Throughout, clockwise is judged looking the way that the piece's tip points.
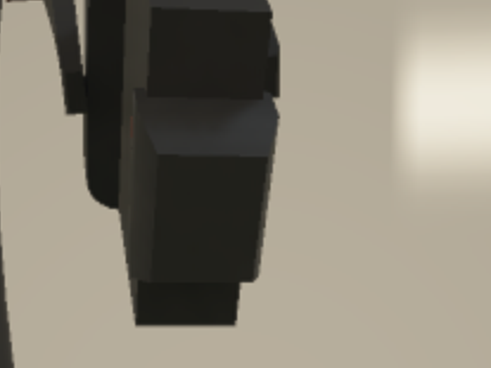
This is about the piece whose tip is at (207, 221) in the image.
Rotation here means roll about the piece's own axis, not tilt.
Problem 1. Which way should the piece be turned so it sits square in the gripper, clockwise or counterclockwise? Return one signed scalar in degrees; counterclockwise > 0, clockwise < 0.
-7

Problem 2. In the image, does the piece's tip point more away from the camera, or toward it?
Toward
